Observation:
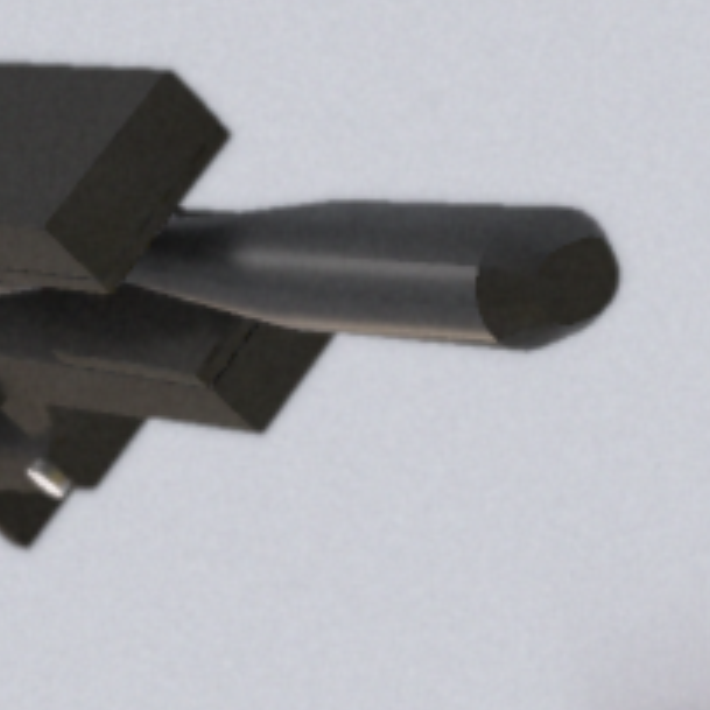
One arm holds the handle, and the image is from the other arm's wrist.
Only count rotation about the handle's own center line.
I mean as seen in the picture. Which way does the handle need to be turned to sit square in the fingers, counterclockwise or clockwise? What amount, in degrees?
32 degrees counterclockwise
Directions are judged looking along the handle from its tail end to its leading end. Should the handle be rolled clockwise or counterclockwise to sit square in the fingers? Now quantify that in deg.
32 degrees clockwise
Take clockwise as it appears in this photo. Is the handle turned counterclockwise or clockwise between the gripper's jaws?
Clockwise
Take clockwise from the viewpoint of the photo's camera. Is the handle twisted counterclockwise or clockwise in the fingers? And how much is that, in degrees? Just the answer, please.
32 degrees clockwise
